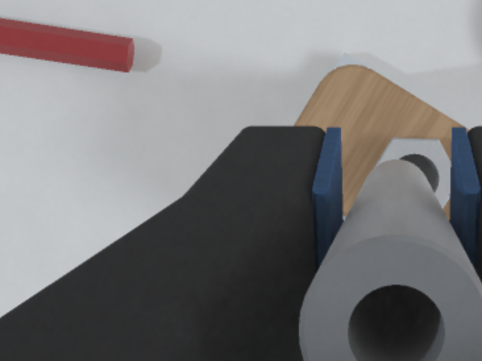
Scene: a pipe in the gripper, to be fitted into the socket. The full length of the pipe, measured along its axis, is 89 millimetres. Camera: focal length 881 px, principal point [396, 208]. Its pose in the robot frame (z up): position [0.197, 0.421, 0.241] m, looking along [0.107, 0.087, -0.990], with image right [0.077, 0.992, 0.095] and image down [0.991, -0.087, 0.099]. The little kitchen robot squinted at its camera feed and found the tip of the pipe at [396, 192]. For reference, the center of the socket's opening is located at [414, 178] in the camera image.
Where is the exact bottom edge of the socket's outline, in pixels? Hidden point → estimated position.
[414, 203]
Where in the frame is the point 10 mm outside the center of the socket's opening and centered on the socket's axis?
[415, 179]
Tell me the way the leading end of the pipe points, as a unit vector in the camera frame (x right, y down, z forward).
[0.00, -0.10, 1.00]
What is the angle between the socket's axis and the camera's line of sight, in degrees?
1
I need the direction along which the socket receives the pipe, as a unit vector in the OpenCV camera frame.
[0.00, -0.04, 1.00]
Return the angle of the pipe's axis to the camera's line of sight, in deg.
5
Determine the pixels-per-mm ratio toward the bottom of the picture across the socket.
4.5
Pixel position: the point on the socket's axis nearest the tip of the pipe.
[421, 181]
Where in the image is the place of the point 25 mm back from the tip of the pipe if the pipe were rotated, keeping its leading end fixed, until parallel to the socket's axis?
[396, 197]
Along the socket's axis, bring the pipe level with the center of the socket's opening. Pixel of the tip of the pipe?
[396, 186]
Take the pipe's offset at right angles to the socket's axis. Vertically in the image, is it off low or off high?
Low
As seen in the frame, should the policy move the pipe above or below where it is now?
Above
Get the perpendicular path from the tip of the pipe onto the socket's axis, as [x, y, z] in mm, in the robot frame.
[-1.4, 4.0, 0.3]
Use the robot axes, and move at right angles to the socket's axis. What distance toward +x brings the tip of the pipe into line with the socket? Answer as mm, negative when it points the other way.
-1.4
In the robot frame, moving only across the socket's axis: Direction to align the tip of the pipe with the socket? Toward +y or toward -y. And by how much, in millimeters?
4.0 mm +y
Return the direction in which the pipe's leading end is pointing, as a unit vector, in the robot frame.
[0.01, 0.09, -1.00]
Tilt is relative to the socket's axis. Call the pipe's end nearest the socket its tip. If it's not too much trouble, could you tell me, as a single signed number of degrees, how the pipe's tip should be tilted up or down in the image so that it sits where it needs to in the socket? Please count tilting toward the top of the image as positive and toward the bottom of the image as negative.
-3°
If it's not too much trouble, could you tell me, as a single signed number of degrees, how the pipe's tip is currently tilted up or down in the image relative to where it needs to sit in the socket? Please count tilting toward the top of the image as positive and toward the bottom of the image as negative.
+3°
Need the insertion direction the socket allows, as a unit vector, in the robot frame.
[0.07, 0.09, -0.99]
